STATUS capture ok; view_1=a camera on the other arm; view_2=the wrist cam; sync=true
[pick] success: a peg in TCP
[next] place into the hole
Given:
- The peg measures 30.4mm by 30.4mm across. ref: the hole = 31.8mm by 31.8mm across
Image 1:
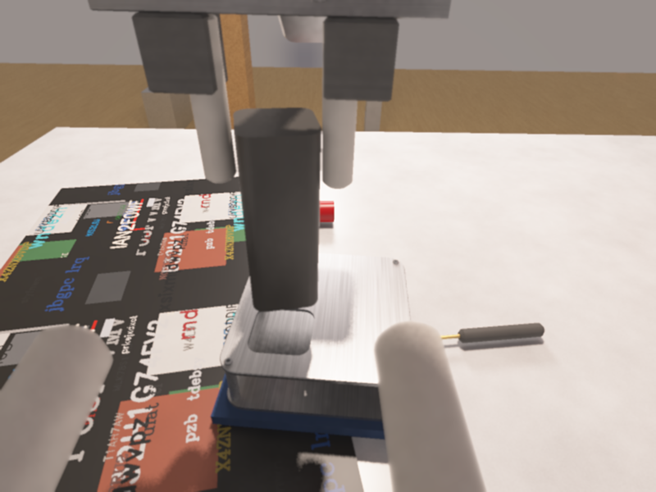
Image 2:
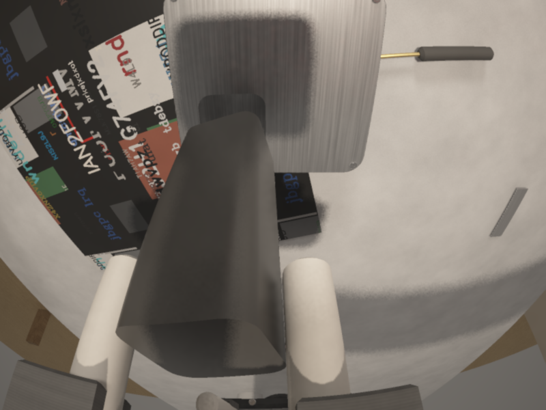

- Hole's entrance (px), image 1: (282, 329)
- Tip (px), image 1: (283, 287)
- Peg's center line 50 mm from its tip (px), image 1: (279, 196)
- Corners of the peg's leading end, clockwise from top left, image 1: (250, 270), (309, 265), (320, 306), (253, 313)
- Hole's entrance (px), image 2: (232, 125)
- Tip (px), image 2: (230, 151)
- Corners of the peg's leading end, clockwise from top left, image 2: (181, 130), (255, 107), (276, 172), (209, 189)
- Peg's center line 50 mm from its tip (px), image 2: (216, 246)
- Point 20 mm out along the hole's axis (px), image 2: (228, 145)
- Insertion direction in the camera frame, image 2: [-0.02, -0.64, 0.77]
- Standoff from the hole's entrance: 28 mm
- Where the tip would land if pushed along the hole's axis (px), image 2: (236, 122)
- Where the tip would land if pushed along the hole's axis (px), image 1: (286, 327)
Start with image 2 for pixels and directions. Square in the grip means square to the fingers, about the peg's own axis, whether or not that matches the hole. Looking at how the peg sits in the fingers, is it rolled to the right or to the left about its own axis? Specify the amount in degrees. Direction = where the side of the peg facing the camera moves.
Left, 15°
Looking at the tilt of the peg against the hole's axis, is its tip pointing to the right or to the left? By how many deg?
Left, 1°
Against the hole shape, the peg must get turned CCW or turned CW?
CW
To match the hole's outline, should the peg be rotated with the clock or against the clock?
with
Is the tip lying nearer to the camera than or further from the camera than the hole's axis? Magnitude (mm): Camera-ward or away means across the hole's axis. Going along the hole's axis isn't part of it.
Nearer, 2 mm
